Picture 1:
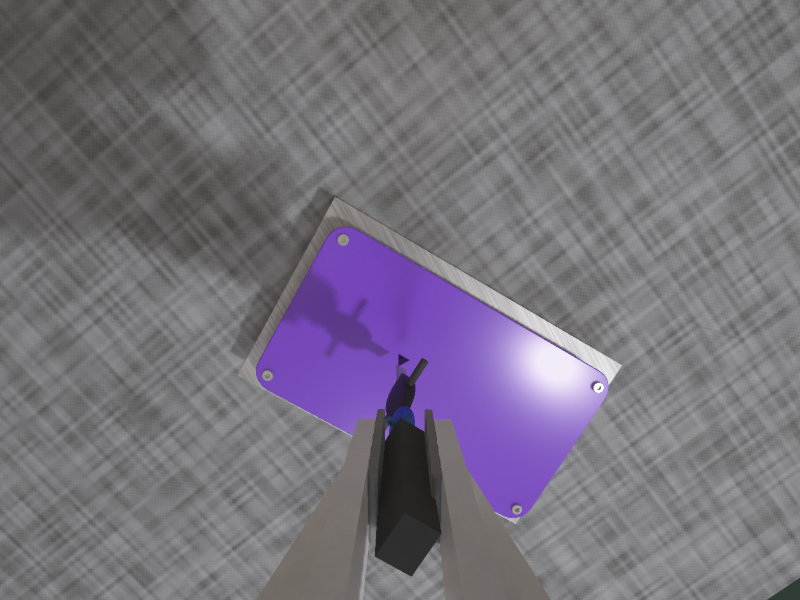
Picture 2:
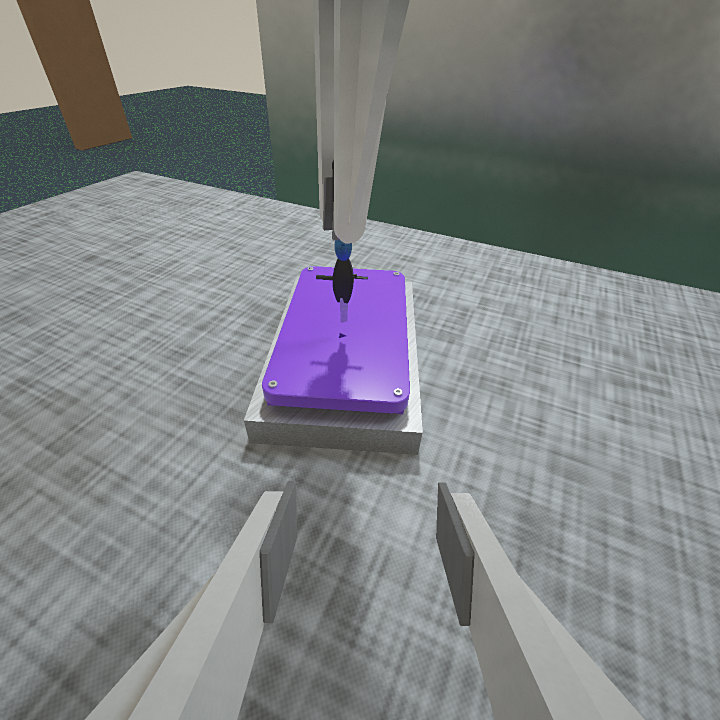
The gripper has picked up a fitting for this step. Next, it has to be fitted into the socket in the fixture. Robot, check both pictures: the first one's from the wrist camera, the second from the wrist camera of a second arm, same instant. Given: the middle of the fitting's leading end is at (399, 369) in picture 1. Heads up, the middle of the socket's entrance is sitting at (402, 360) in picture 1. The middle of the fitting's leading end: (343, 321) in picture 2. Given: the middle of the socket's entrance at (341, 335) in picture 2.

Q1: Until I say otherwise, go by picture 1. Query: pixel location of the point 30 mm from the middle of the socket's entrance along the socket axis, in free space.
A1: (404, 392)

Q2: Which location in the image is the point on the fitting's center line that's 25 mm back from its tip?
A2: (400, 399)

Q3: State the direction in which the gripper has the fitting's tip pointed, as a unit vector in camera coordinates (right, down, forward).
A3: [-0.01, -0.13, 0.99]

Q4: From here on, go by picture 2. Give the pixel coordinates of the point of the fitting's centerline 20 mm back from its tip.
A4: (343, 285)

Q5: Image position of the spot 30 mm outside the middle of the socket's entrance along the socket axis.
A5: (341, 284)

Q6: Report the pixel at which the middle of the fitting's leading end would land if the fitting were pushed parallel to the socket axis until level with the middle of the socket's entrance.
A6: (343, 336)

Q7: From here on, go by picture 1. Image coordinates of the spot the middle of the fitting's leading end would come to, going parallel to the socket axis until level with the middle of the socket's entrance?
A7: (398, 360)

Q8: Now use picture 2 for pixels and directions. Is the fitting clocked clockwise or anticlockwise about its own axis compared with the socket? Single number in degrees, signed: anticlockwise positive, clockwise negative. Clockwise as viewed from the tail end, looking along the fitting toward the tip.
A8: -2

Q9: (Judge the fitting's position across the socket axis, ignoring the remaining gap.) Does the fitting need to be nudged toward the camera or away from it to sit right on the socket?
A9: Away from it

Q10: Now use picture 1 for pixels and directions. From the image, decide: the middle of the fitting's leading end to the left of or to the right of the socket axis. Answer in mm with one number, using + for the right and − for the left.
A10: -1.2
